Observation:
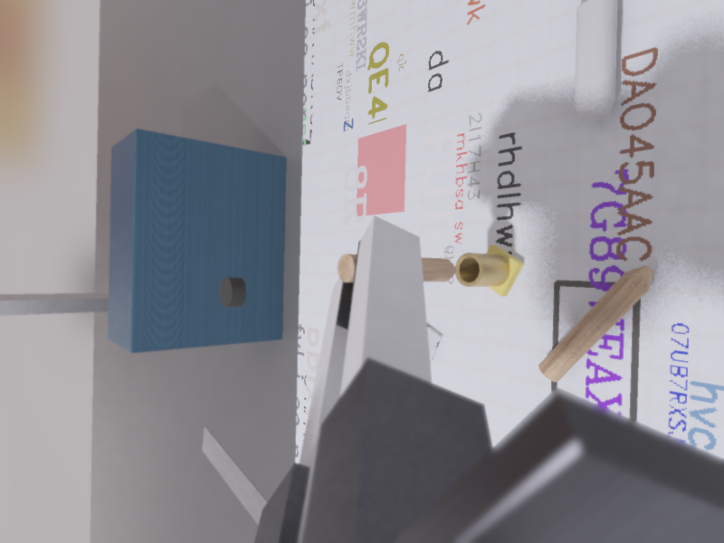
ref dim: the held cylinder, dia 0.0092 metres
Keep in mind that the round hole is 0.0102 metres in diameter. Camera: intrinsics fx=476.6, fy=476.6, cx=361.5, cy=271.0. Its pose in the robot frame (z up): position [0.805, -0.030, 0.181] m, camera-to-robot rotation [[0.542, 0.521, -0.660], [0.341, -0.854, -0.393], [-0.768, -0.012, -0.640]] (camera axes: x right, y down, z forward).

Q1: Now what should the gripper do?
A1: It's lined up and straight, so guide it straight in.
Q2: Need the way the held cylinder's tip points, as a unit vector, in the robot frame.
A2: [0.00, 0.00, -1.00]
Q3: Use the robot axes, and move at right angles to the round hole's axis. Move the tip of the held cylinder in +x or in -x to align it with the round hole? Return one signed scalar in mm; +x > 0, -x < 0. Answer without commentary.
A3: -0.1
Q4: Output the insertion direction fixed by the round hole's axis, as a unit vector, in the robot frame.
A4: [0.00, 0.00, -1.00]
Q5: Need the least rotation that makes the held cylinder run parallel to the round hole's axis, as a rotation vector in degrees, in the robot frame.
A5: [0, 0, 0]
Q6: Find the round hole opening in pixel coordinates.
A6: [468, 269]
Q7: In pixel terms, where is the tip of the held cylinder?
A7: [453, 270]
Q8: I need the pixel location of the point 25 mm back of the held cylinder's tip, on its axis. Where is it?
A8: [408, 269]
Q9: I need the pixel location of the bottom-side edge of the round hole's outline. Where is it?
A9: [468, 282]
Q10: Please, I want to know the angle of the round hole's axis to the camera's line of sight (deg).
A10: 38
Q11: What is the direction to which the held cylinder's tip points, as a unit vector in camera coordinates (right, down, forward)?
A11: [0.77, 0.01, 0.64]
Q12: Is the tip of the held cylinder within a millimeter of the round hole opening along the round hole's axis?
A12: No
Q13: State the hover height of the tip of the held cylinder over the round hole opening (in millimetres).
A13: 9.3
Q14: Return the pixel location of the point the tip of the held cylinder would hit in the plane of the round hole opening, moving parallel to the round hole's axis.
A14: [468, 270]
